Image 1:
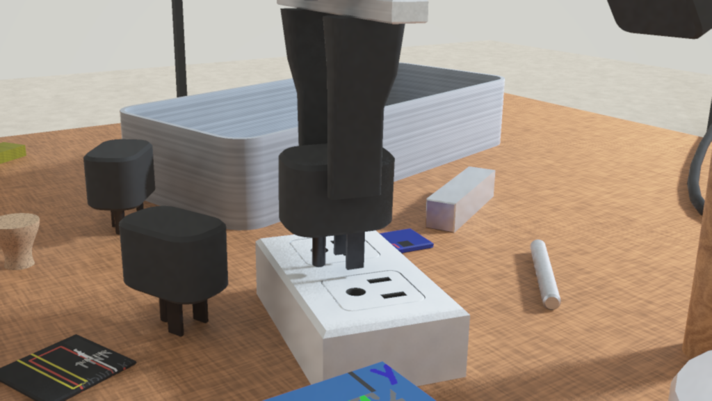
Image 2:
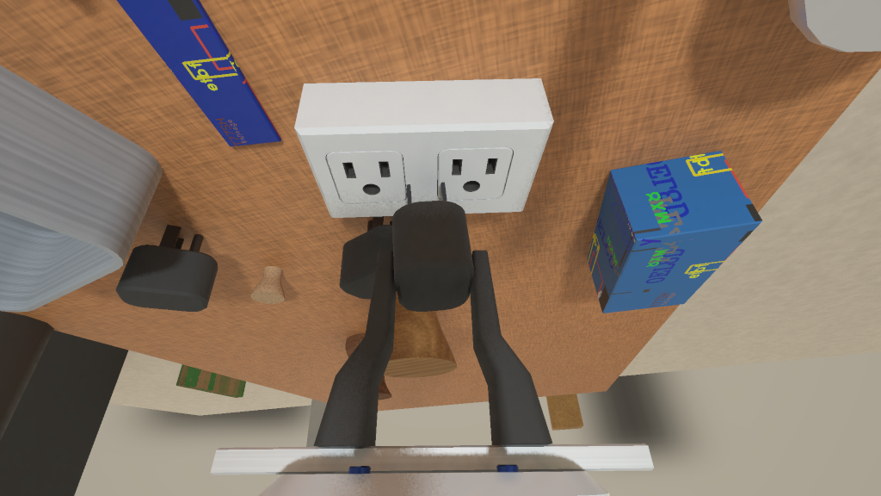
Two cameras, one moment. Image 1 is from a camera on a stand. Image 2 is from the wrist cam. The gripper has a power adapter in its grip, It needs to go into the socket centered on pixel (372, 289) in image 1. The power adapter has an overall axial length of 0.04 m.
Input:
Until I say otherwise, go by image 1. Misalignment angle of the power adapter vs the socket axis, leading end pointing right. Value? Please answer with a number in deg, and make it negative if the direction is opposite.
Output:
-0.7
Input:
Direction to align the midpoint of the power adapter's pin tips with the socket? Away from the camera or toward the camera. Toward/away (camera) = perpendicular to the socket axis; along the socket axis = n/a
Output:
toward
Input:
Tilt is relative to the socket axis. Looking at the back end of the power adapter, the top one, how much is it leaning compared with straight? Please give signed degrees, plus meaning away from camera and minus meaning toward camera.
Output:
-2.3°
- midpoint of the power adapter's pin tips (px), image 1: (334, 263)
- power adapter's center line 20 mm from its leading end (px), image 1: (335, 209)
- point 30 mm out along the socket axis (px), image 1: (374, 204)
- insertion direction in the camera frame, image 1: [-0.02, 0.95, 0.31]
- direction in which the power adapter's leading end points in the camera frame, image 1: [-0.03, 0.94, 0.35]
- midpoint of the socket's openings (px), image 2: (472, 176)
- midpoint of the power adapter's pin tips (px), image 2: (425, 196)
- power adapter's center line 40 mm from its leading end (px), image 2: (434, 291)
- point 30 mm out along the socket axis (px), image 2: (481, 244)
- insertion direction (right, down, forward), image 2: [-0.05, -0.86, 0.51]
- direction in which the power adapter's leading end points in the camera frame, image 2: [-0.09, -0.86, 0.50]
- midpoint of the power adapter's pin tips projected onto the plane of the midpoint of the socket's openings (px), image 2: (425, 189)
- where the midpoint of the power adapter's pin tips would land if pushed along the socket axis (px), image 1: (334, 271)
